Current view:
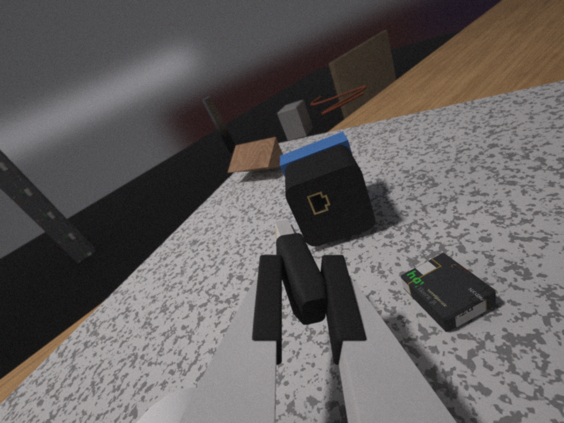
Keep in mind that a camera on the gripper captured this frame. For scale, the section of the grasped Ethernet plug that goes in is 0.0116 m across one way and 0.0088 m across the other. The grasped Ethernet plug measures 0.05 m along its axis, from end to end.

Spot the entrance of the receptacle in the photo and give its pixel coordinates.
(317, 203)
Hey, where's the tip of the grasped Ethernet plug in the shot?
(281, 229)
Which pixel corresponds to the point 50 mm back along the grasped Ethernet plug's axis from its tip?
(314, 311)
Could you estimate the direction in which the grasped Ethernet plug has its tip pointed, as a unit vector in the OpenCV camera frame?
[-0.24, -0.54, 0.81]
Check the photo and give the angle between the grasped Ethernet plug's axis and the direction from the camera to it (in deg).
39 deg
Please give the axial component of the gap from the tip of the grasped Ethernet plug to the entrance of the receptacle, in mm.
34.6 mm
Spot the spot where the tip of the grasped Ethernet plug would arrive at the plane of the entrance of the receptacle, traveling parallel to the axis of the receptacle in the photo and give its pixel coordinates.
(281, 196)
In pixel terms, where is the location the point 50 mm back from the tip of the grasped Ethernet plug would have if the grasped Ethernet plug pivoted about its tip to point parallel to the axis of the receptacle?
(281, 311)
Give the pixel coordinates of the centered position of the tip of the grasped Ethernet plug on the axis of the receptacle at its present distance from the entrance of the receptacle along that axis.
(325, 237)
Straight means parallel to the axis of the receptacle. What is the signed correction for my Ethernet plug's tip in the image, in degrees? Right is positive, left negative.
13°
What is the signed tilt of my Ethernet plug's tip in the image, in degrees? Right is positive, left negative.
-13°
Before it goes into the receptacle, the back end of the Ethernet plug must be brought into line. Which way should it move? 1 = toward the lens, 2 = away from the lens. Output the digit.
1
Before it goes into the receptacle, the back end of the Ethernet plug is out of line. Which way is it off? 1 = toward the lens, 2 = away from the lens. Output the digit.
2
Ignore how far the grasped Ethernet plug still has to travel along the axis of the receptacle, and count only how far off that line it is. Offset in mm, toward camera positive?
7.8 mm
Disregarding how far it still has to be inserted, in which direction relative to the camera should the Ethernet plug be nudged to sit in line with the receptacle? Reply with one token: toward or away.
away
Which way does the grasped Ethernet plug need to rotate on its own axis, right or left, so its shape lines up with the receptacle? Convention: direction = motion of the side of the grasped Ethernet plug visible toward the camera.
left
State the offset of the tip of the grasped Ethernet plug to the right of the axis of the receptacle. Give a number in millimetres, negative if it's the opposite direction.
-21.6
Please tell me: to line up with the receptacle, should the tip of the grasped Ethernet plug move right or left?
right
